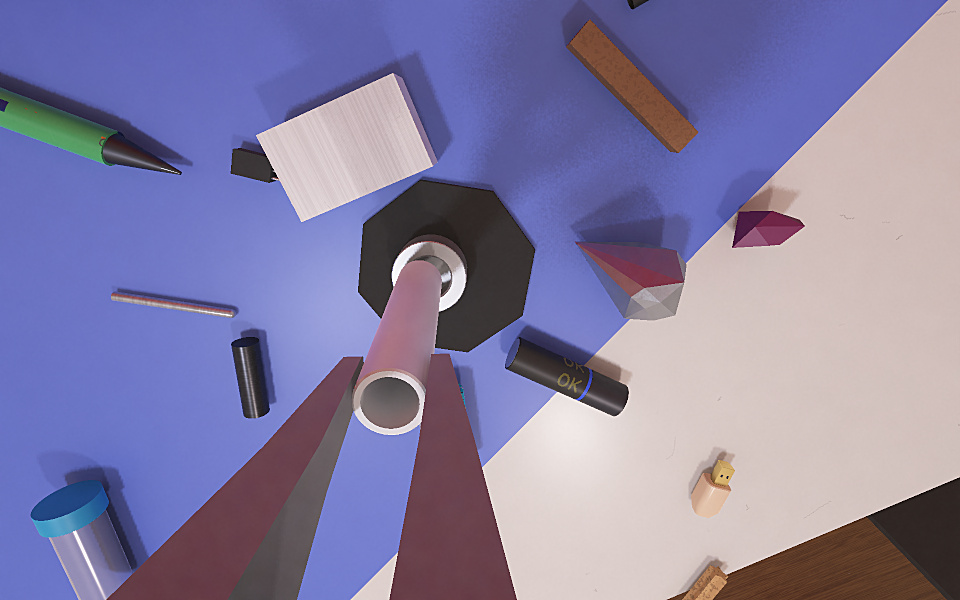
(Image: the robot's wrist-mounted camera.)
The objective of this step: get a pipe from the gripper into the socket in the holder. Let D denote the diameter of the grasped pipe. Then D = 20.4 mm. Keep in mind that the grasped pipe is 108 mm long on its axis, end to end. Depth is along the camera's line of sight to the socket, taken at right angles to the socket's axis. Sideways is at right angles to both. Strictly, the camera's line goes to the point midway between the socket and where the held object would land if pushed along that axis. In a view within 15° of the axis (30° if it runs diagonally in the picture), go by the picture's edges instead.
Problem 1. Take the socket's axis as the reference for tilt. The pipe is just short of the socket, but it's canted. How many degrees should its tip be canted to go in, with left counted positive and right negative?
-2°

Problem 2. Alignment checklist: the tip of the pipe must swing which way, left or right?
right

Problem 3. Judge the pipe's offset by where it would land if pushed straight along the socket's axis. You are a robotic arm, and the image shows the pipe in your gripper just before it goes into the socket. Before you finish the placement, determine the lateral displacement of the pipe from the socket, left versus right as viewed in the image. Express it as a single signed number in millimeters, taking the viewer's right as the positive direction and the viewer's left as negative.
-3 mm

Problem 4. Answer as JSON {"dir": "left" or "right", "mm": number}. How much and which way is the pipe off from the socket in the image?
{"dir": "left", "mm": 3}

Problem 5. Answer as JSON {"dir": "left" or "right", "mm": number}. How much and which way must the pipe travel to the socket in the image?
{"dir": "right", "mm": 3}

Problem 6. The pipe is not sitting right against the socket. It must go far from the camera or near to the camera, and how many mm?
Near to the camera, by 1 mm.
